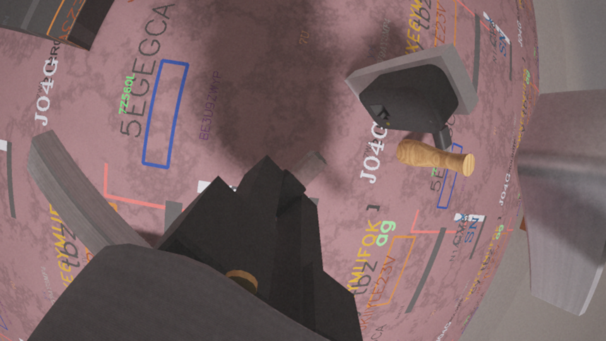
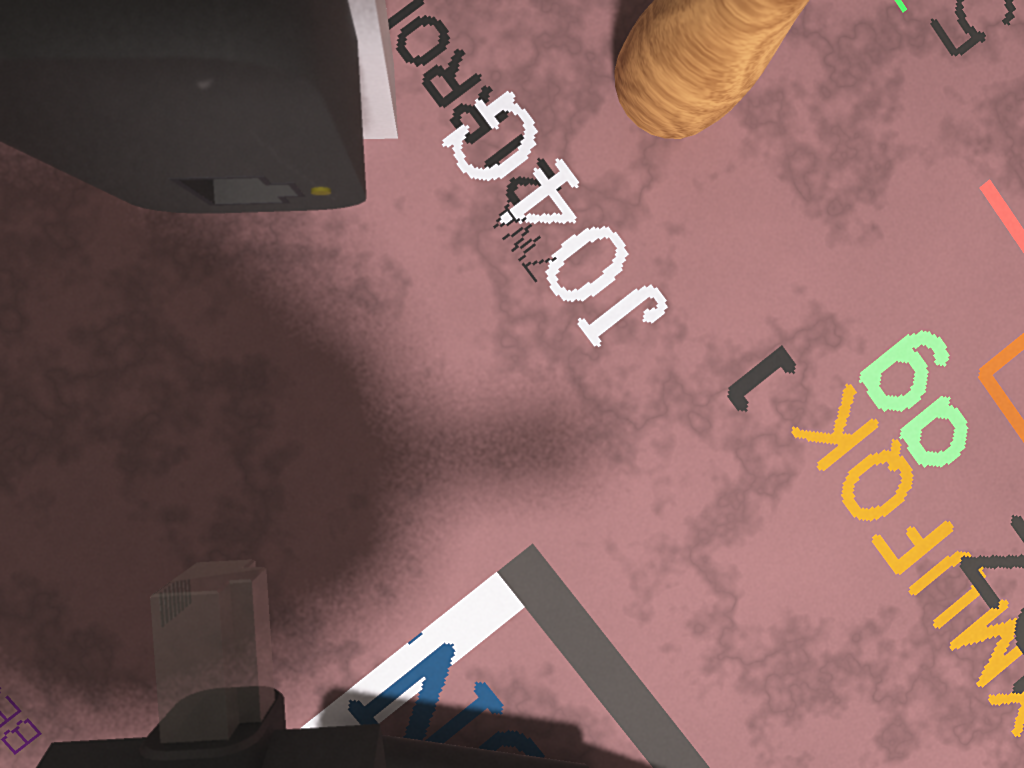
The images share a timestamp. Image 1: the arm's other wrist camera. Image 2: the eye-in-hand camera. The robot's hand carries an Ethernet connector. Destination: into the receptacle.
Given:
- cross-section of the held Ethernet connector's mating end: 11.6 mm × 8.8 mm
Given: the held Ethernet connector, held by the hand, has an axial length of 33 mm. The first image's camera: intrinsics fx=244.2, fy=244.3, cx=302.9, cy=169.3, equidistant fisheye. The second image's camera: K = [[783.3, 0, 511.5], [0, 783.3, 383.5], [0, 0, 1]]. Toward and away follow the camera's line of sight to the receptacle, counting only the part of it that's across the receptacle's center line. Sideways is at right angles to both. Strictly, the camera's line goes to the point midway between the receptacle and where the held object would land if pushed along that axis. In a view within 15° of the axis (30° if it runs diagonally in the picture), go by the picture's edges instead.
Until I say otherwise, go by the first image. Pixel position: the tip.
[318, 155]
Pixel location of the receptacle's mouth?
[379, 110]
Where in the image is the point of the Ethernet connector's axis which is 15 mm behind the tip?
[295, 178]
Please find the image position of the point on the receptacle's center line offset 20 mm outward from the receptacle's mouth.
[354, 136]
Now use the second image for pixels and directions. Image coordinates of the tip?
[206, 575]
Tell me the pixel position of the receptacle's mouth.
[234, 191]
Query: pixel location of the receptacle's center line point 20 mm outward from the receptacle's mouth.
[247, 387]
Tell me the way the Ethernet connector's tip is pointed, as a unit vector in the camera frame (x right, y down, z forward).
[-0.05, -1.00, -0.05]
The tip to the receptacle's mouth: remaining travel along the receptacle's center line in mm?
39.4 mm
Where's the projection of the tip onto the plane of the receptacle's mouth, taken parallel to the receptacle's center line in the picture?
[180, 194]
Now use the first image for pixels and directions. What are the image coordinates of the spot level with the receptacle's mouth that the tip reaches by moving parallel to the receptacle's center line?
[373, 102]
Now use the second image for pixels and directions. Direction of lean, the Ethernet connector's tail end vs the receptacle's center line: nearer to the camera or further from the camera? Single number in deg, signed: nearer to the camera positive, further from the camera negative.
0.0
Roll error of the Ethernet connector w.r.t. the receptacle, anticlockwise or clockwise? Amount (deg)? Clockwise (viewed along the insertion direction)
Anticlockwise, 4.6°
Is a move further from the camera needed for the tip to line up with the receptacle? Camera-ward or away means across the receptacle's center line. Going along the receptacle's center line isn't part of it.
No
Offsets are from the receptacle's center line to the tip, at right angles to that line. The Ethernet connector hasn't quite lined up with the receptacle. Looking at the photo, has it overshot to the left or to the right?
It has overshot to the left.
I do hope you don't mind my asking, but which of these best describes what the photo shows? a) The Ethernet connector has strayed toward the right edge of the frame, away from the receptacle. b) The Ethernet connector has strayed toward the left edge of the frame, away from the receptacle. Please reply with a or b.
b
